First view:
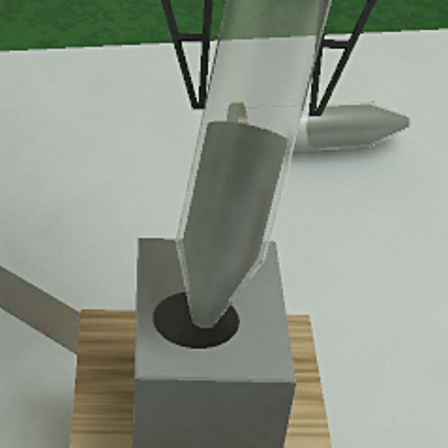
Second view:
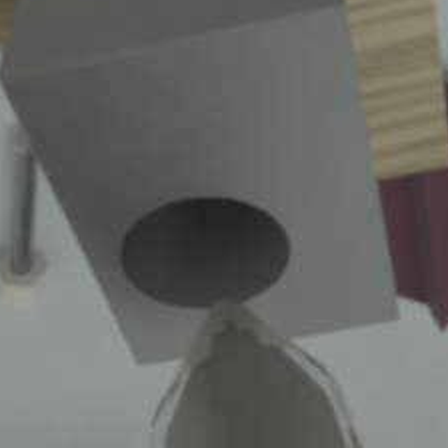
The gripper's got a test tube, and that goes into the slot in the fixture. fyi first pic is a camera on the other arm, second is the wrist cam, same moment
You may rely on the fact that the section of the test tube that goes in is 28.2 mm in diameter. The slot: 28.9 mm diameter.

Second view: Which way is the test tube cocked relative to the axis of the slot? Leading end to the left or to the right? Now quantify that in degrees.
5 degrees left
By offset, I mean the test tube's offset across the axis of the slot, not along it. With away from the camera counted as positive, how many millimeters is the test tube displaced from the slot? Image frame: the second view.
8.5 mm
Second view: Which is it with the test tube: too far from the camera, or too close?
Too far from the camera, 8.5 mm.
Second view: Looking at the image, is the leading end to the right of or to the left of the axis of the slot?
Right
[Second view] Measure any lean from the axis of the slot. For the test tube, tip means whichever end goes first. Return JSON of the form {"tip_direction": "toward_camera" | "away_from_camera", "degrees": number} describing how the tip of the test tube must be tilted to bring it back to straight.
{"tip_direction": "toward_camera", "degrees": 19}
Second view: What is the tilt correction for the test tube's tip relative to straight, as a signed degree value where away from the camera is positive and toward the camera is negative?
-19°
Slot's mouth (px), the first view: (196, 319)
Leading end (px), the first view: (202, 323)
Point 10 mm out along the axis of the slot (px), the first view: (198, 295)
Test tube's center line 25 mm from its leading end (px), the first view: (220, 250)
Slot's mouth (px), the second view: (205, 256)
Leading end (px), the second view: (227, 317)
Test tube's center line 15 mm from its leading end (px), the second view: (240, 380)
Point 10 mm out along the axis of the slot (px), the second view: (207, 308)
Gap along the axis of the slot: 6.0 mm
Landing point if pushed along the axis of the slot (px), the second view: (226, 286)
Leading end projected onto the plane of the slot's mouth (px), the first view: (201, 337)
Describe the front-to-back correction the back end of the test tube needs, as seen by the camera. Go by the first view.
Leaning toward the camera
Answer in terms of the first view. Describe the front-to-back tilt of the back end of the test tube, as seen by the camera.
Leaning away from the camera
